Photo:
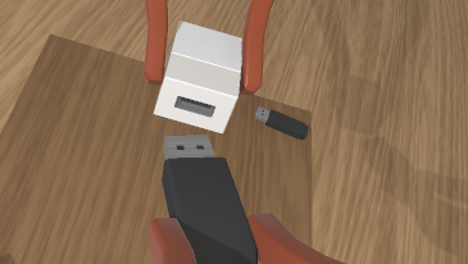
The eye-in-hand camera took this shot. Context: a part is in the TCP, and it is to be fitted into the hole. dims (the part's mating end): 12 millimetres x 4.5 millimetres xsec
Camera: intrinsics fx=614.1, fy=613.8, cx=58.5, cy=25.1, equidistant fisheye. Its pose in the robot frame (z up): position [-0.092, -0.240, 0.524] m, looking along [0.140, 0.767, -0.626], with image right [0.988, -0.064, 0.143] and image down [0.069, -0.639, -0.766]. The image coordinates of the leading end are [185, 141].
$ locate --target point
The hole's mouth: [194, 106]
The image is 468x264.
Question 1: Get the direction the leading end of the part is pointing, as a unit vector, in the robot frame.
[0.10, 0.97, -0.24]
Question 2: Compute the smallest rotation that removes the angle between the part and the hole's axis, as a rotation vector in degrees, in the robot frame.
[9, -5, -15]
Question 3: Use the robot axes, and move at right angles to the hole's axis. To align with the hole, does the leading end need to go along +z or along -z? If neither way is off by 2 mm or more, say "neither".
-z
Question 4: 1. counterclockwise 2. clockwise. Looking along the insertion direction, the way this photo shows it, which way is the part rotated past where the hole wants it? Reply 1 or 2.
1
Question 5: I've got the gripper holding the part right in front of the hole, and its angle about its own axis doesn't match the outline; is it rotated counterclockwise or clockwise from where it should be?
It's rotated 8° counterclockwise from where it should be.
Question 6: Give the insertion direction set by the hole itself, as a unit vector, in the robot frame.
[0.37, 0.93, -0.06]
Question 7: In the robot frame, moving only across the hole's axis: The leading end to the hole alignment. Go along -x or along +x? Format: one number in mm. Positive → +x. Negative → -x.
+1
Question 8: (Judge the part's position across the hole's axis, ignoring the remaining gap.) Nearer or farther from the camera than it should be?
nearer
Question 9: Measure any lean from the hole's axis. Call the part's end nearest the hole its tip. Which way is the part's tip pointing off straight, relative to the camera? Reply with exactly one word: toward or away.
away
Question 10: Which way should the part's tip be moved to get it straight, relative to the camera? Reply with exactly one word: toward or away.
toward
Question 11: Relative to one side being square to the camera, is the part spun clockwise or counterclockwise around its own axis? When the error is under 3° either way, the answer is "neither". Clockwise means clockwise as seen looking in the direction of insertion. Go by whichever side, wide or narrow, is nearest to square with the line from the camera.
clockwise
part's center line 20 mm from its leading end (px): [199, 189]
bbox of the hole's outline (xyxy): [173, 95, 216, 117]
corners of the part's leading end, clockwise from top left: [164, 135], [208, 134], [206, 147], [162, 148]
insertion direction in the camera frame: [0.29, -0.52, 0.80]
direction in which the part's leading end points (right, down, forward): [0.00, -0.43, 0.91]
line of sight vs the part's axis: 38°
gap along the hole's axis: 24 mm
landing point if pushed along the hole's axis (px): [196, 89]
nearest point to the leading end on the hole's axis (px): [184, 159]
